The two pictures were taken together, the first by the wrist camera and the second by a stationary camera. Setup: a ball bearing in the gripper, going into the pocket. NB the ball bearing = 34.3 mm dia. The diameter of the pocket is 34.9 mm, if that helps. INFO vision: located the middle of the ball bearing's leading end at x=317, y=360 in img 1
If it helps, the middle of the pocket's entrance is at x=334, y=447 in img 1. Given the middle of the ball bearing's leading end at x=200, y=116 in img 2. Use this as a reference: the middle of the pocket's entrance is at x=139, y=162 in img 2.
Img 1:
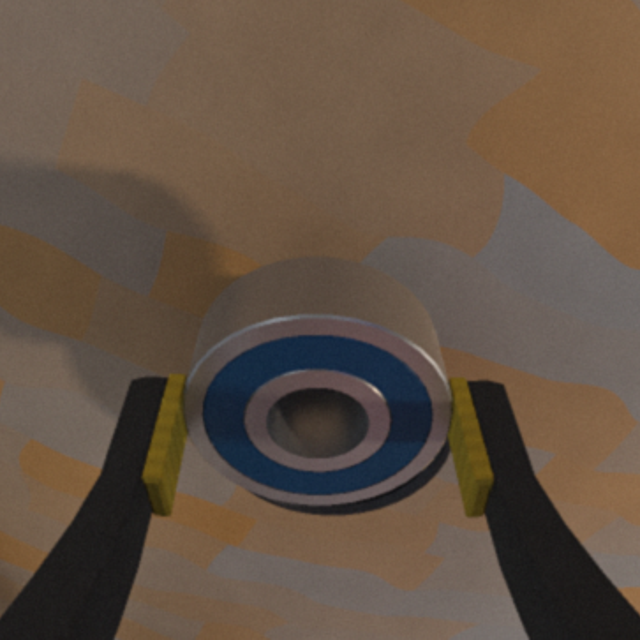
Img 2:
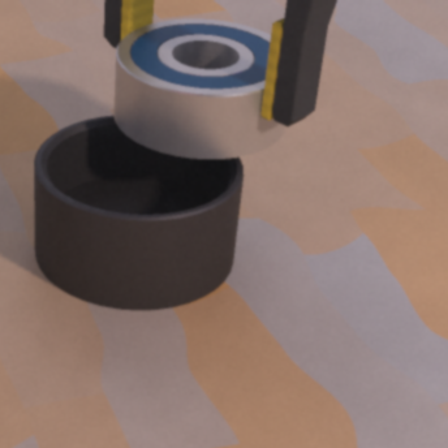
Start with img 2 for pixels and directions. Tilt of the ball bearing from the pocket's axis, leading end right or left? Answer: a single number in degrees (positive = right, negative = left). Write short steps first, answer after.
Leading end at x=200, y=116
10 mm back along its center line: x=204, y=68
If it were straight, that would be at x=204, y=68
The difference has a component of 0.0 px right
At about 5.21 px/mm, that's 0.0 / 5.21 = 0.0 mm
Its back end leans asin(0.0 / 10) = 0° that way
Answer: 0
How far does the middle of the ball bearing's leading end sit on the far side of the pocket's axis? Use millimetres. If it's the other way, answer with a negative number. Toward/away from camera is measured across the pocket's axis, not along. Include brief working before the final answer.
Img 2: leading end at x=200, y=116, pocket at x=139, y=162
Img 1: leading end at x=317, y=360, pocket at x=334, y=447
Let g be the gap along the axis, d the offset away from img 2's camera, and s the offset to the right in img 2
s ≈ 11.1 mm
In img 2 it looks 9.6 mm out along the axis: 0.87 g + 0.49 d - 0.01 s = 9.6
In img 1 it looks -12.3 mm out along the axis: 0.74 g - 0.53 d - 0.42 s = -12.3
Solving: g = 1.7 mm, d = 16.8 mm
Answer: 16.8
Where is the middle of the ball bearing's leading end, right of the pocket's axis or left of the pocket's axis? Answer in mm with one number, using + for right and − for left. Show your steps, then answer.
Leading end at x=200, y=116, pocket at x=139, y=162
Gap along the axis ≈ 1.7 mm
Pushed straight in, it lands at x=199, y=124
Its miss has a component of 57.5 px right
Scale that way ≈ 5.18 px/mm
Offset = 57.5 / 5.18 = 11.1 mm
Answer: 11.1
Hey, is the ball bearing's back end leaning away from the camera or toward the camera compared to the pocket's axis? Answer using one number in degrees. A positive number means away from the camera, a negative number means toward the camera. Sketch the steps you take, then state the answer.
If it were straight, the ball bearing would be seen about 63° from end-on
It's seen about 63° from end-on
Its back end leans 63 - 63 = 0°
Answer: 0
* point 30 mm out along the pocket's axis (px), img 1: x=340, y=607
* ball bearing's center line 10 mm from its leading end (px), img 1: x=317, y=409
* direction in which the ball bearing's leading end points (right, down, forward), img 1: [-0.09, -0.44, 0.90]
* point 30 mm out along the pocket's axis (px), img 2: x=147, y=7
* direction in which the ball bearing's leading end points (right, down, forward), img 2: [-0.04, 0.76, 0.64]
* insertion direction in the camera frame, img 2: [-0.04, 0.76, 0.64]
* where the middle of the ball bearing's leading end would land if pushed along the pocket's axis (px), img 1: x=317, y=352
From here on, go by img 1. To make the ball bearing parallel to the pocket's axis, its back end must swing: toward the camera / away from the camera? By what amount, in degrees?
0 degrees
